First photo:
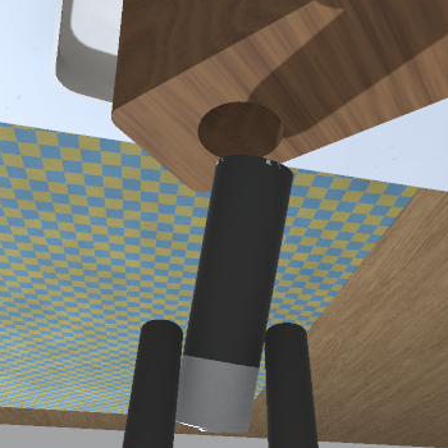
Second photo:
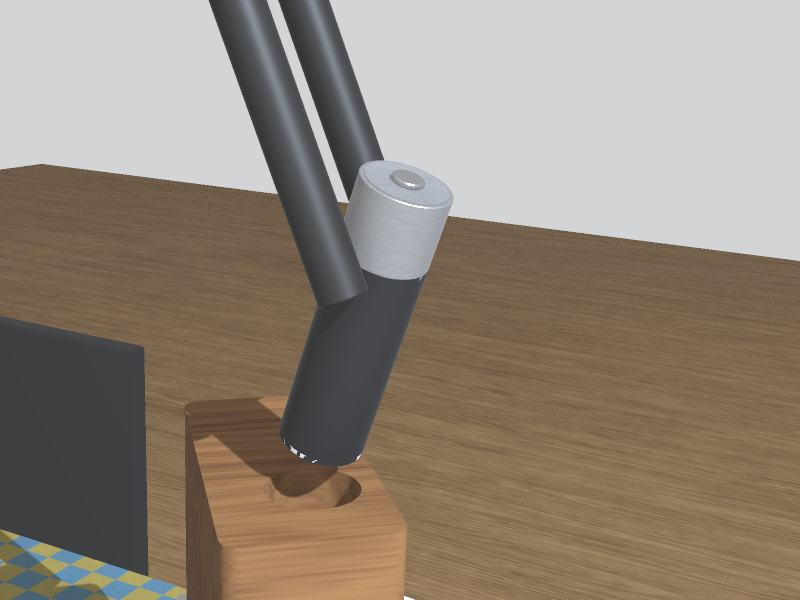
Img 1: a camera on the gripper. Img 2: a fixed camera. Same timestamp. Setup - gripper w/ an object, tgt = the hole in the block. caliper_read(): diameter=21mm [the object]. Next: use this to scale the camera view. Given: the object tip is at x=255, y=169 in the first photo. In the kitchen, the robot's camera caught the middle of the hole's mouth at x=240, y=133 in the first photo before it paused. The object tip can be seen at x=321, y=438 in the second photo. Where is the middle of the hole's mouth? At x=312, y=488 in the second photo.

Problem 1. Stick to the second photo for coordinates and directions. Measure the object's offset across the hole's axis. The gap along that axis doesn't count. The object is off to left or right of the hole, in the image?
Right
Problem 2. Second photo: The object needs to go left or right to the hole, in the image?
Left
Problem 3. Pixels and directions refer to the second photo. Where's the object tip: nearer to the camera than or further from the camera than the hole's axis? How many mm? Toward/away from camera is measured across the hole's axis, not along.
further, 4 mm
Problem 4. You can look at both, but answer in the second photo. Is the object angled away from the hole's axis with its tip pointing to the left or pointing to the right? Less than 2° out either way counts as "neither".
left
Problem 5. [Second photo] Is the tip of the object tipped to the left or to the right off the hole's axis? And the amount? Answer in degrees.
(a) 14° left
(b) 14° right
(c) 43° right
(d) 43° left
a
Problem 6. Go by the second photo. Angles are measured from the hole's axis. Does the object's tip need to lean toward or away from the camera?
It needs to lean toward the camera.
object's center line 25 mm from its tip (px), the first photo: x=238, y=261
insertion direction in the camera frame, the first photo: [0.03, -0.95, 0.30]
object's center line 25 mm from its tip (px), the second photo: x=349, y=354
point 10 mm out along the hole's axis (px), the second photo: x=313, y=449
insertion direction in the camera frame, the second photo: [-0.04, 0.97, 0.25]
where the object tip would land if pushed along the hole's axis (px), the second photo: x=320, y=481
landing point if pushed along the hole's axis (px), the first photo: x=255, y=134
